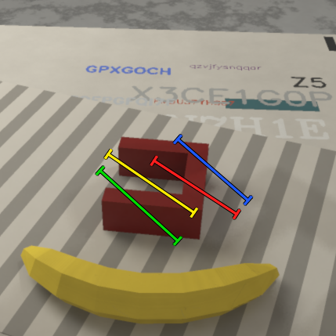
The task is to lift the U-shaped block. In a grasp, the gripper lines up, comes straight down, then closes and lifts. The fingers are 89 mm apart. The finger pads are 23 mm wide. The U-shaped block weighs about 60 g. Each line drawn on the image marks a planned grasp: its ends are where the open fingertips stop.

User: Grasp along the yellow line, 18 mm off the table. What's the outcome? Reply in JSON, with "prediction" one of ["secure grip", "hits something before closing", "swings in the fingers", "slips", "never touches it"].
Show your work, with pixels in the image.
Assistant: Open fingertips: (108, 154) and (193, 212)
Way in: a finger hits the U-shaped block at (186, 208).
Answer: {"prediction": "hits something before closing"}
